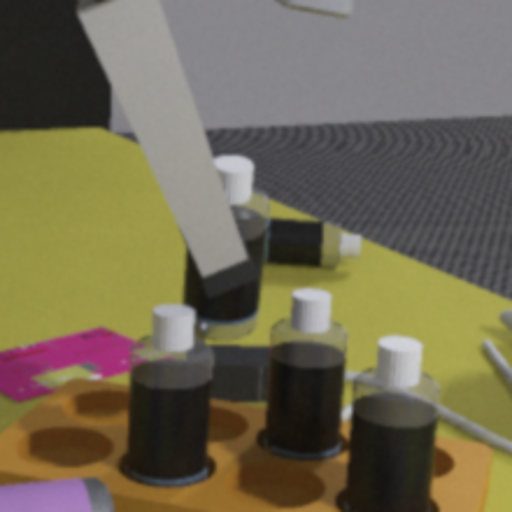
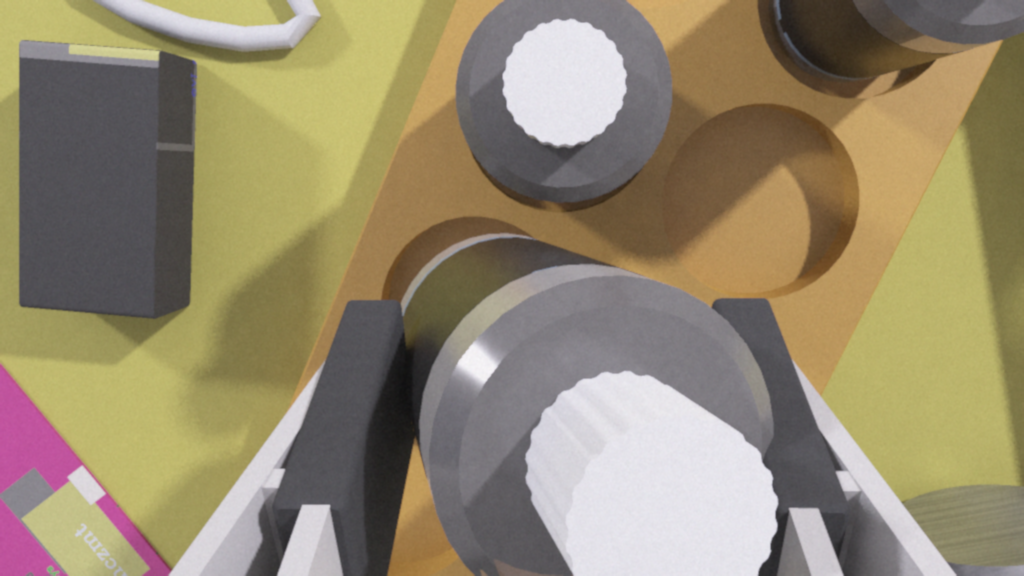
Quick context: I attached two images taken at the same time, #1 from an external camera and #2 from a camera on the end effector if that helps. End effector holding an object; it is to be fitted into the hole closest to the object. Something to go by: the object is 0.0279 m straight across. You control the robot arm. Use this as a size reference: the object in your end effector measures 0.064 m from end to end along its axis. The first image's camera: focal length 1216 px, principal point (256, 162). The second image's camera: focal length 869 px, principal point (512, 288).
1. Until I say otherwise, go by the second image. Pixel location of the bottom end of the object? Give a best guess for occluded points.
(498, 336)
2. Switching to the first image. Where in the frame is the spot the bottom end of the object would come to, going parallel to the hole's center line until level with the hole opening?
(213, 431)
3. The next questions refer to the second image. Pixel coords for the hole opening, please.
(474, 311)
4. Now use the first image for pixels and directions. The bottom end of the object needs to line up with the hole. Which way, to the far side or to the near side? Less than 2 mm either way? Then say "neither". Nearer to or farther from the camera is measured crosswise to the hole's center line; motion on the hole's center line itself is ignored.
Far side
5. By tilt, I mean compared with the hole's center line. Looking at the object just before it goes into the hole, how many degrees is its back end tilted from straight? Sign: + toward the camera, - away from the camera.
+13.4°
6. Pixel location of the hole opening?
(202, 423)
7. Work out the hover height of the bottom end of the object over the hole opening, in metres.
0.0420 m
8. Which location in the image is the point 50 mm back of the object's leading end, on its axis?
(230, 200)
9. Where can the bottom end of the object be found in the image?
(219, 323)
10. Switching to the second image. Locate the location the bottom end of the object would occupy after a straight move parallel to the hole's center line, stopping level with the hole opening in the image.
(512, 292)
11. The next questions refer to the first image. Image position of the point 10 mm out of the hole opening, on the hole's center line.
(204, 398)
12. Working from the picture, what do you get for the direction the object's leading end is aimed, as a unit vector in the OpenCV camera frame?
[-0.09, 0.91, 0.42]
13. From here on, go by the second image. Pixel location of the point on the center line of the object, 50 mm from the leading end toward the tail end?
(608, 453)
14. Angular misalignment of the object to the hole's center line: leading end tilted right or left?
Left
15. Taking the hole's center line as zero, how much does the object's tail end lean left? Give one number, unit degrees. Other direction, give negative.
-13.6
